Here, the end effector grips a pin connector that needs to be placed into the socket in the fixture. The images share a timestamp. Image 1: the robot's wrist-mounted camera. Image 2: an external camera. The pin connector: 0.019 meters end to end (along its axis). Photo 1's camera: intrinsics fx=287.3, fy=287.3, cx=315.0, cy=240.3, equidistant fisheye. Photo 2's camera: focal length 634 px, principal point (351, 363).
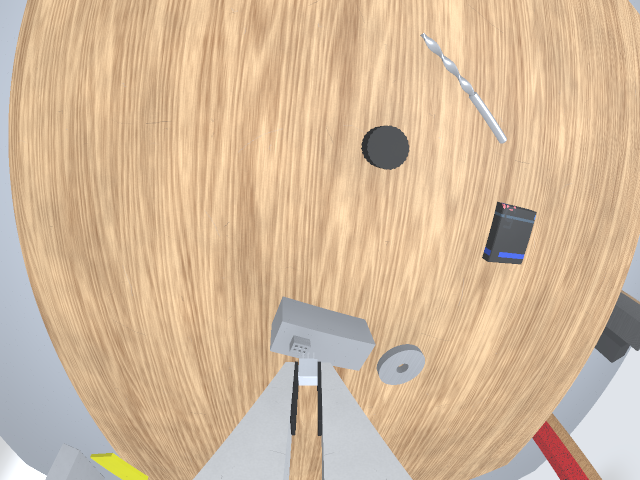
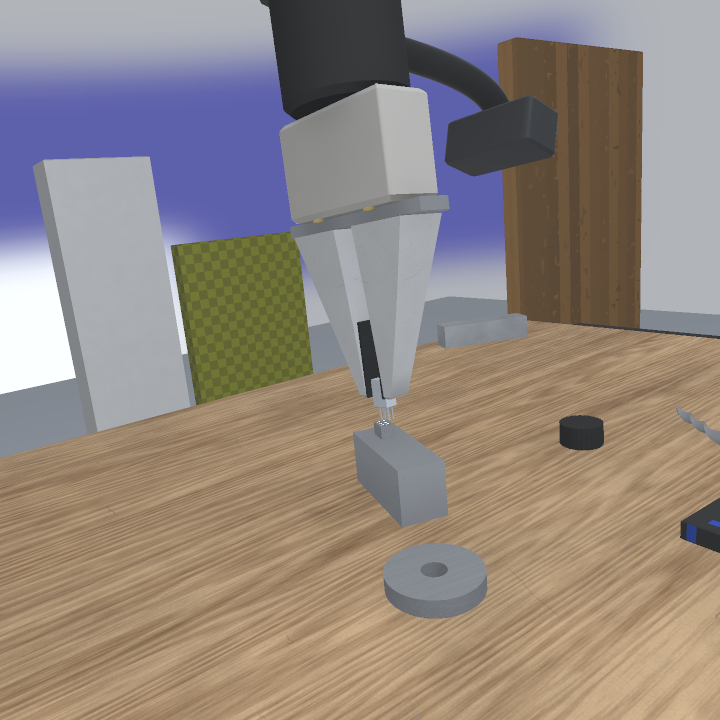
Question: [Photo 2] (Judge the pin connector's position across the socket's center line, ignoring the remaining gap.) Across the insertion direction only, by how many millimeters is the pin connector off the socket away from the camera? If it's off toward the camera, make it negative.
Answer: -4 mm

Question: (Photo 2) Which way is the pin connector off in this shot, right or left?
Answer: It's off to the right.

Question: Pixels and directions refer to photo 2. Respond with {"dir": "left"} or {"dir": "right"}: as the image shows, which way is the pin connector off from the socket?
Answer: {"dir": "right"}

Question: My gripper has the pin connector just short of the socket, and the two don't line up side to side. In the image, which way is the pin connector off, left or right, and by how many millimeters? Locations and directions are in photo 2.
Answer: Right, 2 mm
